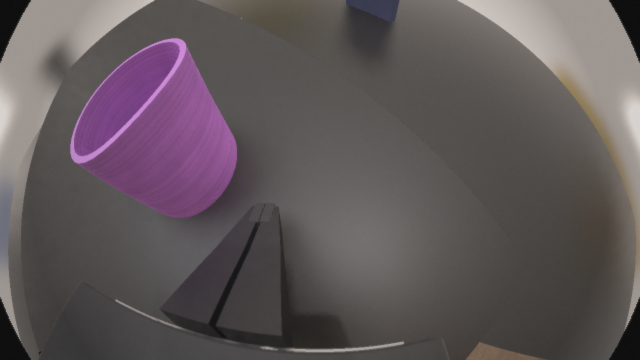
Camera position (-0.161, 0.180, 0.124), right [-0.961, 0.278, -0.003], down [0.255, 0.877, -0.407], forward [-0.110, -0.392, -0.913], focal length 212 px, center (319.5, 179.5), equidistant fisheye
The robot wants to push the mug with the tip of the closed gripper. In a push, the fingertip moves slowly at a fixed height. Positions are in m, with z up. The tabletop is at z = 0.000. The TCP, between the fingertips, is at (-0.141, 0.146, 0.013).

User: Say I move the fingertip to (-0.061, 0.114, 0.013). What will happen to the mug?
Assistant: It slides, and turns clockwise by about 35° (seen from above).

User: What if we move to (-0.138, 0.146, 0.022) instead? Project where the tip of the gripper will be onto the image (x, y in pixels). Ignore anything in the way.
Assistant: (258, 215)

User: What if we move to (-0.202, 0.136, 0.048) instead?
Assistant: (381, 139)

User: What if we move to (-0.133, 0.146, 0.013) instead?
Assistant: (254, 220)

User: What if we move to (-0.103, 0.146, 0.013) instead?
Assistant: (207, 232)
